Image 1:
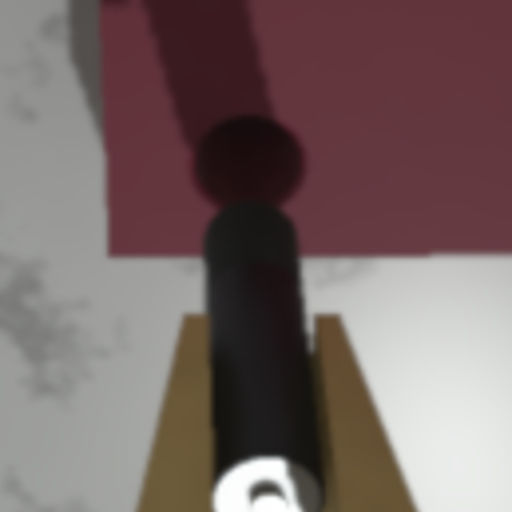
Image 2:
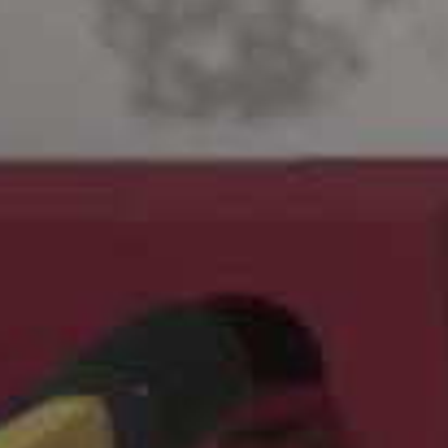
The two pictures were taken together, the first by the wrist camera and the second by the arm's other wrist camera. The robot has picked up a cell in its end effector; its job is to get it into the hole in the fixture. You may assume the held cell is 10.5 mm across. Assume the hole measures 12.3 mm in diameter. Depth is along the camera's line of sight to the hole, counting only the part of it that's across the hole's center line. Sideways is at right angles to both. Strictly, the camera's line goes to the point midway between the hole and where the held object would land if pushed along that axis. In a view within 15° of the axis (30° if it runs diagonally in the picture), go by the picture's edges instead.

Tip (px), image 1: [250, 239]
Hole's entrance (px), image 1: [248, 165]
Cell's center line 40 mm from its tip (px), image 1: [266, 472]
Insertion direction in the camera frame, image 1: [0.00, -0.63, 0.77]
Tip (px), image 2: [180, 367]
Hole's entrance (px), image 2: [244, 372]
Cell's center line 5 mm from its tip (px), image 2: [146, 394]
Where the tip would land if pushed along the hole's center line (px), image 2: [238, 325]
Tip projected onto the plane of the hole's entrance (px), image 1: [247, 195]
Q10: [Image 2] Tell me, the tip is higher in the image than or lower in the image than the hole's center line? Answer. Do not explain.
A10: Higher
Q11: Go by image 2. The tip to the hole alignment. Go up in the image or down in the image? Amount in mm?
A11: Down, 3.1 mm
